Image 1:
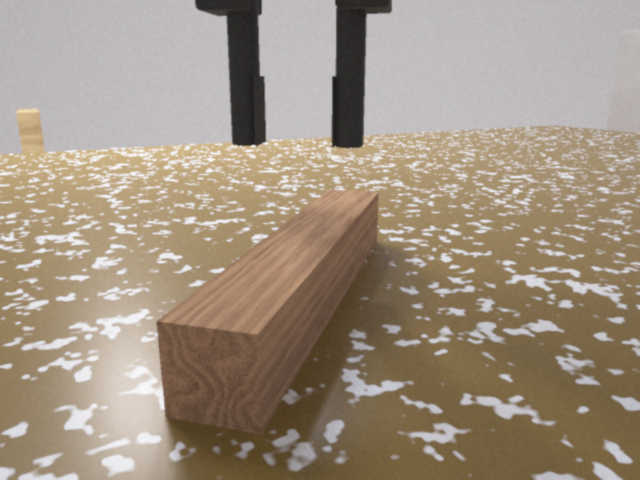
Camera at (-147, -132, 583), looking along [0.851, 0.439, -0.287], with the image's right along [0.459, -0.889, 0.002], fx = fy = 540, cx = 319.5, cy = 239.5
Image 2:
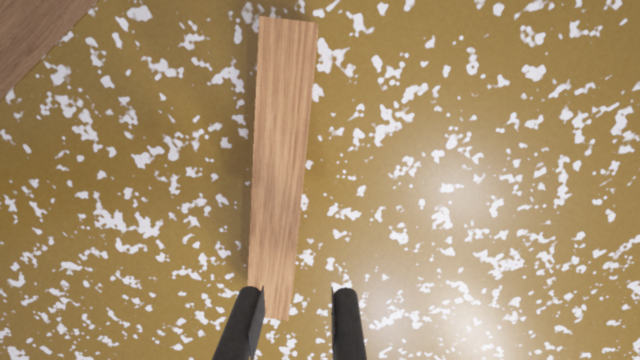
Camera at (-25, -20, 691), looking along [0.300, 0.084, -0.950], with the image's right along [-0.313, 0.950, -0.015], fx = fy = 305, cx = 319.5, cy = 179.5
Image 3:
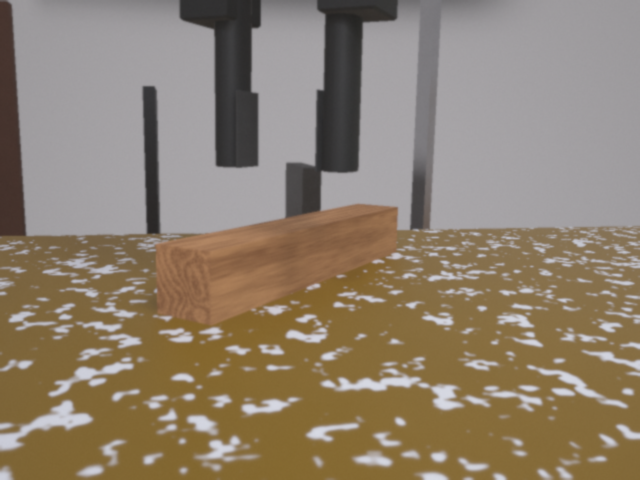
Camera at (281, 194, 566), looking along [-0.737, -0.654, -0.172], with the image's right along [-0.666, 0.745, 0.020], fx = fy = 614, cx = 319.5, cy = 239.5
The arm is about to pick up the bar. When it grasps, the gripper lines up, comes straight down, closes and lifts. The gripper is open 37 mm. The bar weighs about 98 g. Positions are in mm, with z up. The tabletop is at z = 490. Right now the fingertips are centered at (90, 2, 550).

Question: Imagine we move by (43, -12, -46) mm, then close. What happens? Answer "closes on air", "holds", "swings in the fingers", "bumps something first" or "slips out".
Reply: holds

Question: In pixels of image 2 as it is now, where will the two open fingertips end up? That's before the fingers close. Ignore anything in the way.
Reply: (246, 298) and (296, 298)

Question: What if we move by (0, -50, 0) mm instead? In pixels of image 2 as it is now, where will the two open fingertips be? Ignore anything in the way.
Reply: (176, 274) and (244, 275)

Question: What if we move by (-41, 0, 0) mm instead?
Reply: (285, 236) and (357, 237)

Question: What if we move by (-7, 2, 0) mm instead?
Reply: (271, 290) and (339, 291)

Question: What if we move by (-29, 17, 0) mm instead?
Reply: (309, 265) and (379, 266)

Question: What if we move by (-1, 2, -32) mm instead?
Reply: (277, 265) and (334, 266)

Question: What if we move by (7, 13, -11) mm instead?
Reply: (286, 301) and (348, 302)

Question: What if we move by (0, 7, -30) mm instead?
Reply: (284, 270) and (341, 271)

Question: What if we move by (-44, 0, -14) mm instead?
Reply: (289, 220) and (356, 220)
